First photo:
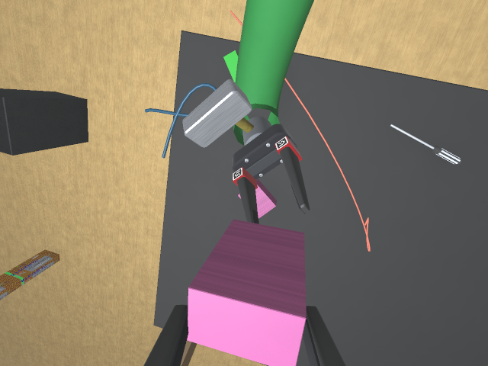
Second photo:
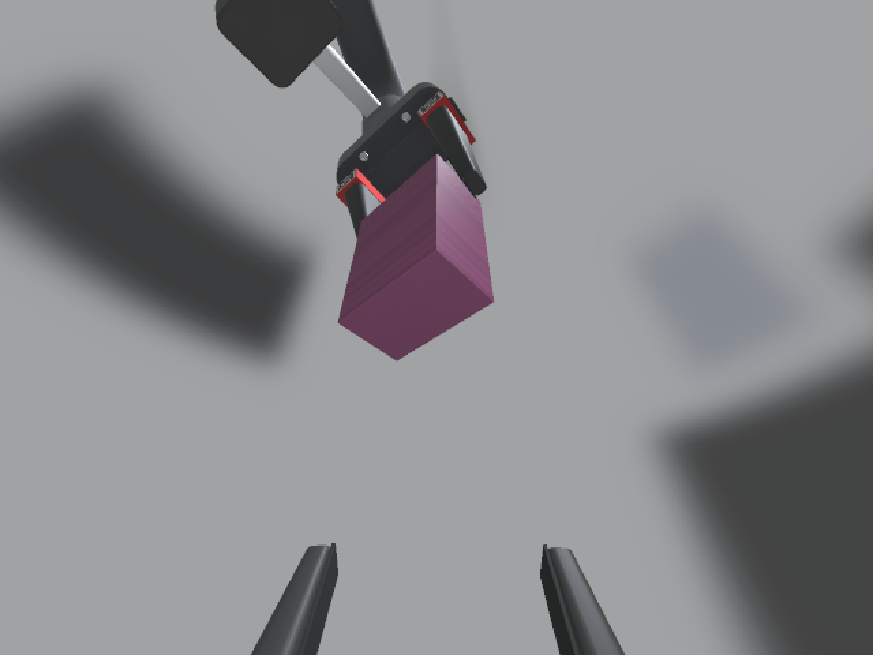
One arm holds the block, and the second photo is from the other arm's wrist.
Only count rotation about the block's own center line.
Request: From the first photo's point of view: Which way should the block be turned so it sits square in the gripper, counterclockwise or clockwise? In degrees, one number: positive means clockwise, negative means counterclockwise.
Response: -5
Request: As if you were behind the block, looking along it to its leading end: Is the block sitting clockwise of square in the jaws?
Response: yes
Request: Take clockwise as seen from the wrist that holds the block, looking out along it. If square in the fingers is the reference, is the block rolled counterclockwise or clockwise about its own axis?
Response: clockwise
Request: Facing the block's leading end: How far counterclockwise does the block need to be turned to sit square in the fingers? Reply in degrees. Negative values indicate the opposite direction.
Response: -5
